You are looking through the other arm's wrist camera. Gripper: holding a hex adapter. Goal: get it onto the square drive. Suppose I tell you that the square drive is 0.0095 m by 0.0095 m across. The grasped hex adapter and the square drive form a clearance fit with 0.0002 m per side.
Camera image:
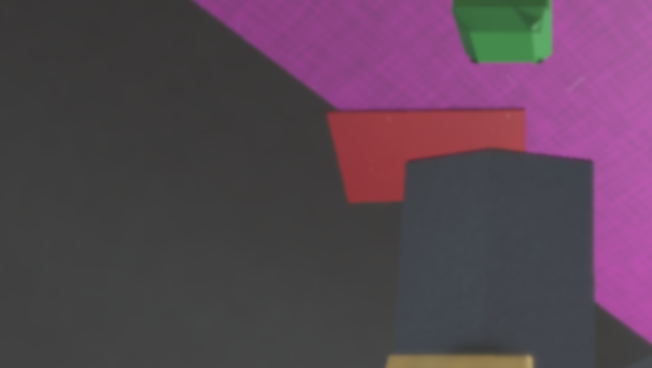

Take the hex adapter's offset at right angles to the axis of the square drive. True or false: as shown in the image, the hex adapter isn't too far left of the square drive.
True
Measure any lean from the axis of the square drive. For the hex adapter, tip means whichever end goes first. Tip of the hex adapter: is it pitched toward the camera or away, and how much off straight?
Toward, 7.0°
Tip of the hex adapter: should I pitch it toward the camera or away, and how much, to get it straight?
Away, 7.0°
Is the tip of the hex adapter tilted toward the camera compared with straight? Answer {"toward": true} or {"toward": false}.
{"toward": true}
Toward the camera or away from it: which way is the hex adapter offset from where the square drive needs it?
Away
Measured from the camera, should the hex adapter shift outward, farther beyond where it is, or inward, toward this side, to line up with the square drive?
Inward
